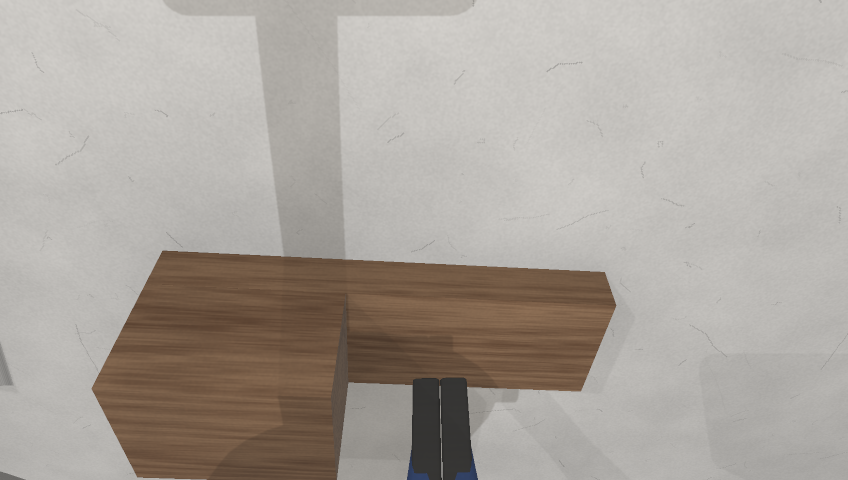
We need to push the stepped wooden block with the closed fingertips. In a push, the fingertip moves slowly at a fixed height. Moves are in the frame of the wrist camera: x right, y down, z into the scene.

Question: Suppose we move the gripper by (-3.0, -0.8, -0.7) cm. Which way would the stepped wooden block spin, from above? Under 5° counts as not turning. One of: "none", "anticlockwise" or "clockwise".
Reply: anticlockwise
